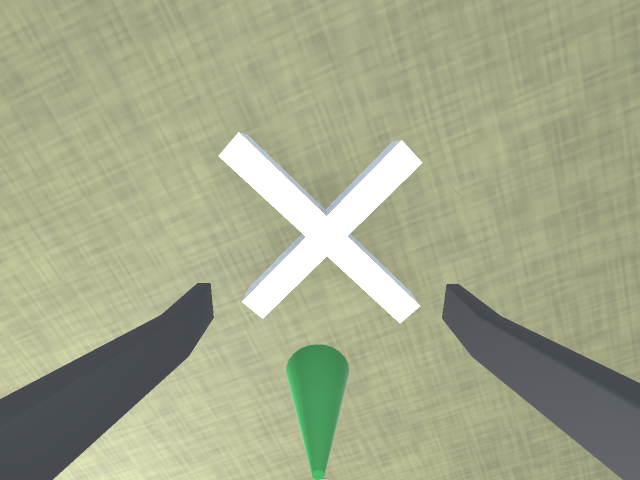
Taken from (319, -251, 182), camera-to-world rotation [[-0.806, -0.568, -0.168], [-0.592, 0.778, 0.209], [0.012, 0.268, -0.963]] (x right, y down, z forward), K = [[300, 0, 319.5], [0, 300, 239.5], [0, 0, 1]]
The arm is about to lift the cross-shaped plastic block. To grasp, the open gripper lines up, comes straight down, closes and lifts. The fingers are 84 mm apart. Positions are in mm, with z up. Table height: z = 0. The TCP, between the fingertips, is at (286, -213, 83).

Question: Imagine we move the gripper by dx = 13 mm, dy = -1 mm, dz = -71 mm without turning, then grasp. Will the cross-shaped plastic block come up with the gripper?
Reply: Yes

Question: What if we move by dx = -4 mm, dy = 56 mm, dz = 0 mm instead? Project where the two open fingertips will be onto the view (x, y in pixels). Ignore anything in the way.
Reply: (148, 408) and (357, 408)

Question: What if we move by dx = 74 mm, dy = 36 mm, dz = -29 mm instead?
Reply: (44, 239) and (238, 241)
